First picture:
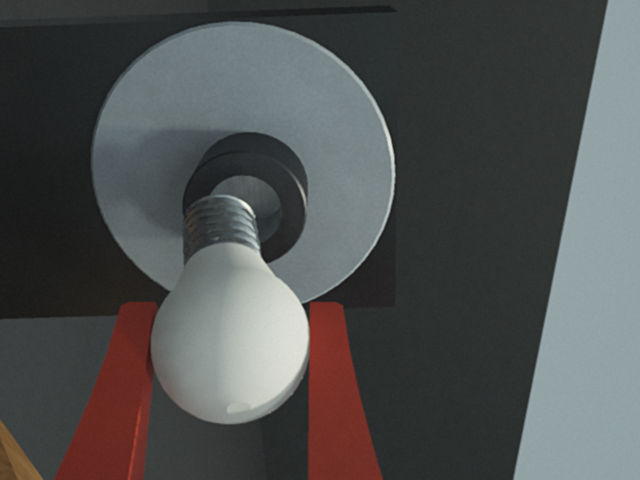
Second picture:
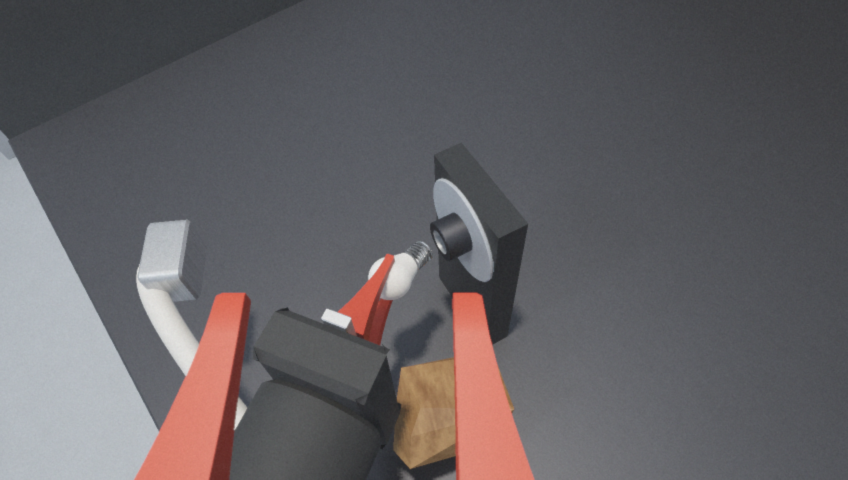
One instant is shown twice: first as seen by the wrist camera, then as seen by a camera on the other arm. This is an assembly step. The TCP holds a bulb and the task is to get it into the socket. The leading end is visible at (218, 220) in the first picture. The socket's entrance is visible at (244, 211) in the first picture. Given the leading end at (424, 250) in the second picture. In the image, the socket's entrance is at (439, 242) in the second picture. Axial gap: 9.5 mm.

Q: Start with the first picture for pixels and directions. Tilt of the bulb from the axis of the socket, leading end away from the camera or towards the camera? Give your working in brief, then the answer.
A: Leading end at (218, 220)
30 mm back along its center line: (232, 344)
If it were straight, that would be at (190, 296)
The difference has a component of 41.7 px away from the camera
At about 5.66 px/mm, that's 41.7 / 5.66 = 7.4 mm
Its back end leans asin(7.4 / 30) = 14° that way, so its leading end points towards the camera
=> towards
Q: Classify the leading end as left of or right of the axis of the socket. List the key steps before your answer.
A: Leading end at (218, 220), socket at (244, 211)
Gap along the axis ≈ 9.5 mm
Pushed straight in, it lands at (225, 203)
Its miss has a component of 20.7 px left
Scale that way ≈ 4.96 px/mm
Offset = 20.7 / 4.96 = 4.2 mm
=> left
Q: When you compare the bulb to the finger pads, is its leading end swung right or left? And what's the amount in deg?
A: left, 10°
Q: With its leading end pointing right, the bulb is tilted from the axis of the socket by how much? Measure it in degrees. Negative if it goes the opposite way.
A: -16
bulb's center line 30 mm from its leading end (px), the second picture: (389, 278)
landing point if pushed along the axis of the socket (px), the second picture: (438, 243)
